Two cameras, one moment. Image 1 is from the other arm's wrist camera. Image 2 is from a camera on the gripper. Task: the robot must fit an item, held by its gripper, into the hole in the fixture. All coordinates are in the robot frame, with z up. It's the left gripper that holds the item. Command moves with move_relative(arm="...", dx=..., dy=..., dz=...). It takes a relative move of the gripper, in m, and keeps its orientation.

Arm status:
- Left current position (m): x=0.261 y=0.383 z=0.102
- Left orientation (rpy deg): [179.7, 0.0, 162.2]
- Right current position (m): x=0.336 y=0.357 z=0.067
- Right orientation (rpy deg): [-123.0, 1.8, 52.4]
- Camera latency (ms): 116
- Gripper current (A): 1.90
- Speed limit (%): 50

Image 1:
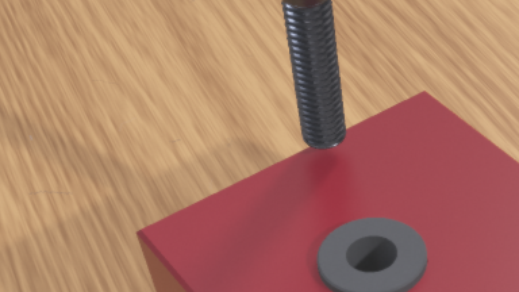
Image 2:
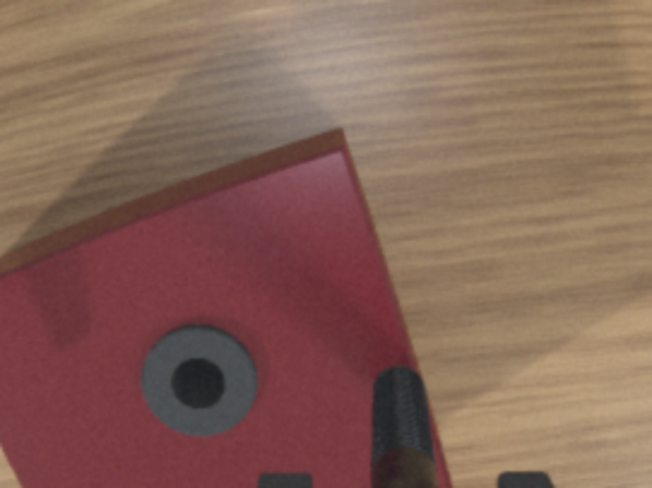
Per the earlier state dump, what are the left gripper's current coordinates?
x=0.261 y=0.383 z=0.102
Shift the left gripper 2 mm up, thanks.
move_relative(arm="left", dx=0.000, dy=0.000, dz=0.002)
